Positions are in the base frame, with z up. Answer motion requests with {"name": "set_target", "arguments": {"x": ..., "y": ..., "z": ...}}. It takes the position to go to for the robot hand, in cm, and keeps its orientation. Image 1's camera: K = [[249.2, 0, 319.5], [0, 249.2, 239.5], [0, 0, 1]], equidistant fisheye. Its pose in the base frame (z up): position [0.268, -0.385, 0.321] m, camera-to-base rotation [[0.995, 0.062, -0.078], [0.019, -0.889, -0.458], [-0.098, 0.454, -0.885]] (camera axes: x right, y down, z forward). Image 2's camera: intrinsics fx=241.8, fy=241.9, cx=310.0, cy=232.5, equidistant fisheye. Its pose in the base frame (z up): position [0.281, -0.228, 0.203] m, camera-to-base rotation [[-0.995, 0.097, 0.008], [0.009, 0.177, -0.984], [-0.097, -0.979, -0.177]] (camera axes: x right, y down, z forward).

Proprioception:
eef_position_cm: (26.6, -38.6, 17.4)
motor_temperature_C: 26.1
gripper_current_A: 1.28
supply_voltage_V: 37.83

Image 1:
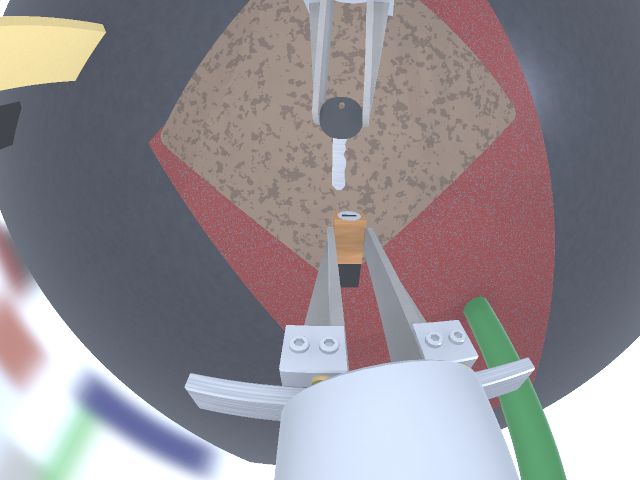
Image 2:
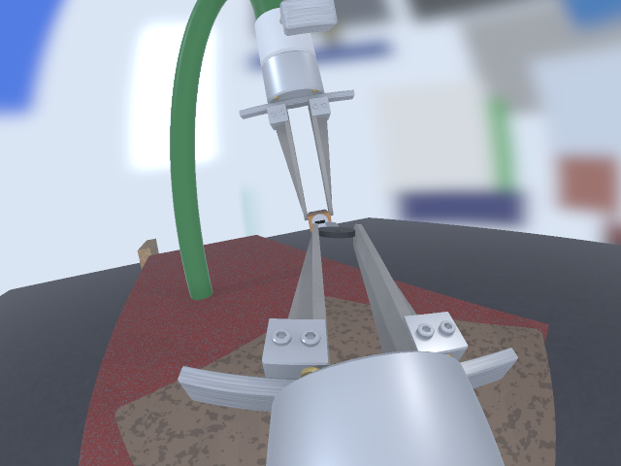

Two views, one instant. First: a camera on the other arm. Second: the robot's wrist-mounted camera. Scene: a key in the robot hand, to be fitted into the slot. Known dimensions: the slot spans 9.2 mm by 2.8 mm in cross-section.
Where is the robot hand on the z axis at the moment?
17.4
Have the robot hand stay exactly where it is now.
{"name": "set_target", "arguments": {"x": 26.6, "y": -38.6, "z": 17.4}}
